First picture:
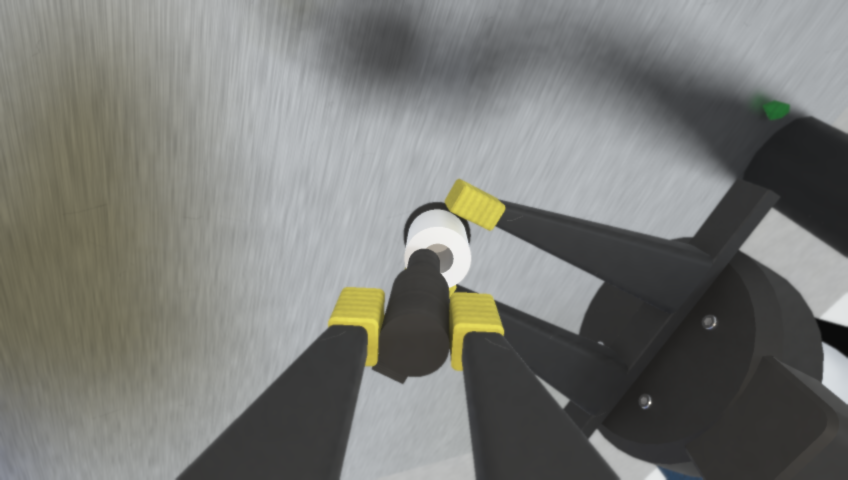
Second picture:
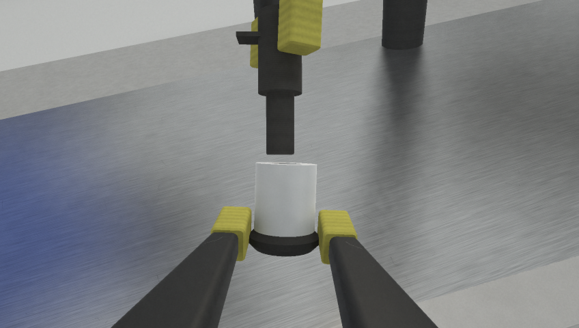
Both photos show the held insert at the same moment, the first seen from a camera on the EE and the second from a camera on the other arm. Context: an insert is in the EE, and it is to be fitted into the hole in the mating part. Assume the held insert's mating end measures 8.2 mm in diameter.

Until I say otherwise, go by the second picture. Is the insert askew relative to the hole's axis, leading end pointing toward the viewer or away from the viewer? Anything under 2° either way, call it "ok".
ok
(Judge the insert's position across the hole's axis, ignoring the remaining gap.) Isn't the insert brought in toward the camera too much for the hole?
No
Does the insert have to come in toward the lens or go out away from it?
in
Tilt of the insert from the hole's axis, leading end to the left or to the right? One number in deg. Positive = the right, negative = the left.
2
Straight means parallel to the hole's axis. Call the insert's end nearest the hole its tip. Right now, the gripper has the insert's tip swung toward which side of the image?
Right
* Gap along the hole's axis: 2.4 mm
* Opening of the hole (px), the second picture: [286, 163]
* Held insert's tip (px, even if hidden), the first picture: [424, 262]
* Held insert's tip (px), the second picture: [280, 154]
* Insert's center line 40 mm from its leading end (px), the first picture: [413, 344]
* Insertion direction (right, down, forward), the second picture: [-0.03, 1.00, 0.04]
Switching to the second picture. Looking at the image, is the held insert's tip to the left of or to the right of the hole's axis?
Left
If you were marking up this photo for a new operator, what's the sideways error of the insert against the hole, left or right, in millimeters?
Left, 1.9 mm
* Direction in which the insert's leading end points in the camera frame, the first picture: [0.05, -0.32, 0.95]
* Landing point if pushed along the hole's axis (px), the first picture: [424, 259]
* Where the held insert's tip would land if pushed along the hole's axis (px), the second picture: [279, 162]
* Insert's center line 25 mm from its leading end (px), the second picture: [280, 68]
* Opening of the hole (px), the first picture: [437, 258]
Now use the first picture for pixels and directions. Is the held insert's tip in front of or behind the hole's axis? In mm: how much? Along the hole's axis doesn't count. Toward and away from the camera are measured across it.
Behind, 0.3 mm
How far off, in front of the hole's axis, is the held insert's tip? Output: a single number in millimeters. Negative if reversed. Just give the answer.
-0.3
